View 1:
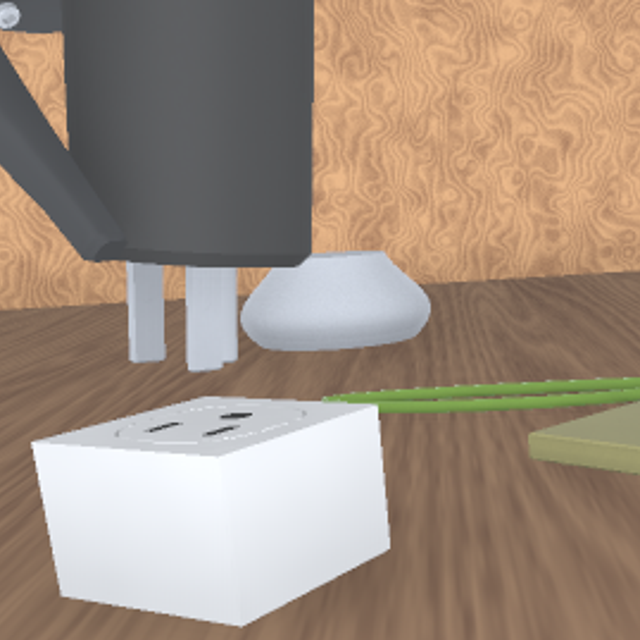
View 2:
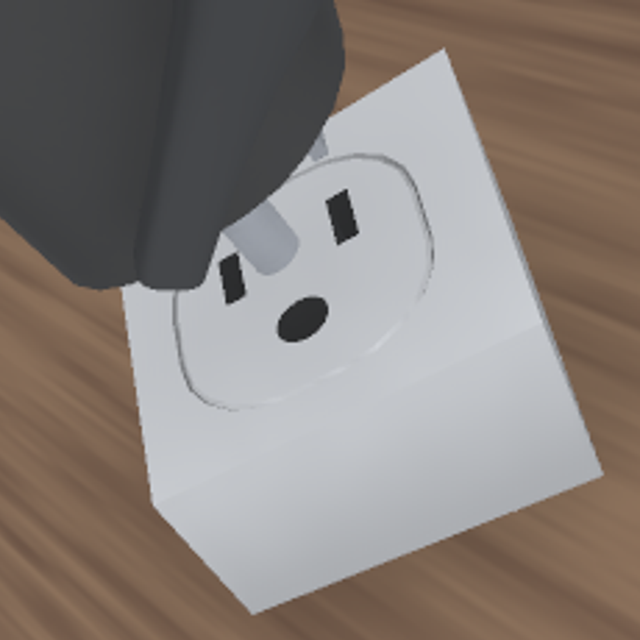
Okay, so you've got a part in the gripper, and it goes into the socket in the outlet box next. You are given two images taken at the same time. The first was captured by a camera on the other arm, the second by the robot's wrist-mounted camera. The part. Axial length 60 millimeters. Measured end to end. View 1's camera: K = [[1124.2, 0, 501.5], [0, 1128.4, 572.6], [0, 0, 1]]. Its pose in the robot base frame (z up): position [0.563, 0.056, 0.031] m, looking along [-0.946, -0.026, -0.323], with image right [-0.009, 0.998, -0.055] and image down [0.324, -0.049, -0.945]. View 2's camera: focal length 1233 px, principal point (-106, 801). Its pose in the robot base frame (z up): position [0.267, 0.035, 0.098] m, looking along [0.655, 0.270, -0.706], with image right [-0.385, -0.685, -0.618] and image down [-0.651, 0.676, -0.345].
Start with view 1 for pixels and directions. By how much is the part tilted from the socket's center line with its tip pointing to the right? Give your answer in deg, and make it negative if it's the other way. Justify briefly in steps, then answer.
Tip at (198, 363)
50 mm back along its center line: (192, 35)
If it were straight, that would be at (152, 33)
The difference has a component of 40.4 px to the right
At about 6.73 px/mm, that's 40.4 / 6.73 = 6.0 mm
Its top leans asin(6.0 / 50) = 7° that way, so its tip points to the left
So: -7
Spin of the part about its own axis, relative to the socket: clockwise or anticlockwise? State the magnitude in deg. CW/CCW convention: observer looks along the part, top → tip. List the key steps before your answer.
Across its tip, its midline runs from (167, 359) to (230, 368)
Matched to the socket, that would run from (166, 359) to (231, 368)
So it's rolled about 1° clockwise
So: clockwise, 1°
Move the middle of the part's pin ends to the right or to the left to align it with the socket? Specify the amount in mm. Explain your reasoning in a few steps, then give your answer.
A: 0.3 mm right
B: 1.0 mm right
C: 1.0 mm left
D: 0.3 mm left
Tip at (198, 363), socket at (212, 422)
Gap along the axis ≈ 9.8 mm
Pushed straight in, it lands at (206, 422)
Its miss has a component of 5.8 px to the left
Scale that way ≈ 6.07 px/mm
Offset = 5.8 / 6.07 = 1.0 mm
So: B
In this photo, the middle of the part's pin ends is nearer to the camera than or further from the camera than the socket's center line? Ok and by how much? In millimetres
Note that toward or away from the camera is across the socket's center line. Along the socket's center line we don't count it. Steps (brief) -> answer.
View 1: tip at (198, 363), socket at (212, 422)
View 2: tip at (268, 212), socket at (293, 280)
Let g be the gap along the axis, d the offset away from view 1's camera, and s the offset to the right in view 1
s ≈ -1.0 mm
In view 1 it looks 9.8 mm out along the axis: 0.98 g + 0.18 d = 9.8
In view 2 it looks 7.1 mm out along the axis: 0.74 g - 0.57 d - 0.36 s = 7.1
Solving: g = 9.8 mm, d = 0.9 mm
So: further, 0.9 mm
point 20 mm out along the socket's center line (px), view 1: (195, 301)
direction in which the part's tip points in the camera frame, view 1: [-0.06, 0.95, 0.30]
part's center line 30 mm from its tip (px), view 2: (103, 12)
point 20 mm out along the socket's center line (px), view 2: (213, 149)
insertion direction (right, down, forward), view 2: [0.62, 0.34, 0.71]
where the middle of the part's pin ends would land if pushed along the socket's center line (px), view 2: (305, 274)
